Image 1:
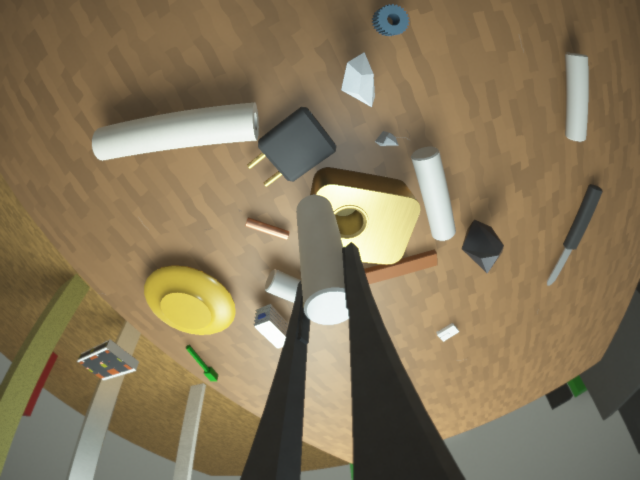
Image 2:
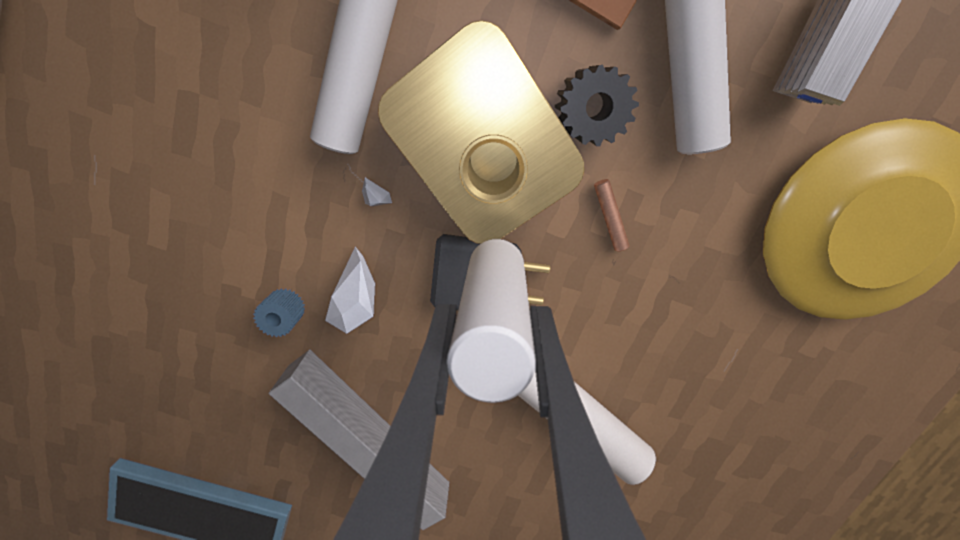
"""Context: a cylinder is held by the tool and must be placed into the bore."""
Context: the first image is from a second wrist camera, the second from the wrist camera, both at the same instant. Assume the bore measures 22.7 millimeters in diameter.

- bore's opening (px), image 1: (348, 223)
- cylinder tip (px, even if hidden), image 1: (314, 210)
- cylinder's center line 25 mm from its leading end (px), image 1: (318, 232)
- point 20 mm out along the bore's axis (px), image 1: (352, 239)
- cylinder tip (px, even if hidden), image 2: (496, 264)
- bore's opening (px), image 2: (493, 170)
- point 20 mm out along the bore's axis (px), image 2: (493, 179)
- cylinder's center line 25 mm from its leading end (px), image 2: (495, 286)
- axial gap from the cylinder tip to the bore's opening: 22 mm
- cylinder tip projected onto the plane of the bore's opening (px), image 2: (496, 246)
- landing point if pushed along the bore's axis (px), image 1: (313, 194)
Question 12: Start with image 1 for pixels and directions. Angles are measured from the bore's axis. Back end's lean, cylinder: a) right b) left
a
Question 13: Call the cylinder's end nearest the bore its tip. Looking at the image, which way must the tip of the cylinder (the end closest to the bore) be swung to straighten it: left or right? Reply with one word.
right
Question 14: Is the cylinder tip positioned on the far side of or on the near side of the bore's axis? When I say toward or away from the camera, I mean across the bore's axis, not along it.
near side
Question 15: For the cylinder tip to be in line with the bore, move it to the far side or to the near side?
far side
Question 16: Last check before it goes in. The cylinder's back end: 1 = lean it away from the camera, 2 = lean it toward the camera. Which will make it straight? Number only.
2
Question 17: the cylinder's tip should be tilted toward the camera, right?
no
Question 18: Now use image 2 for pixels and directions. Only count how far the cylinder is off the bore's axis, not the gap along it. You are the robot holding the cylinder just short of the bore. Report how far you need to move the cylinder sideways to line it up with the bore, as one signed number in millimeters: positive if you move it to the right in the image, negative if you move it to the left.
-2 mm
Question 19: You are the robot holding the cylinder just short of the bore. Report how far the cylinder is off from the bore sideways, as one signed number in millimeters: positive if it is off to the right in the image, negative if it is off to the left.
+2 mm
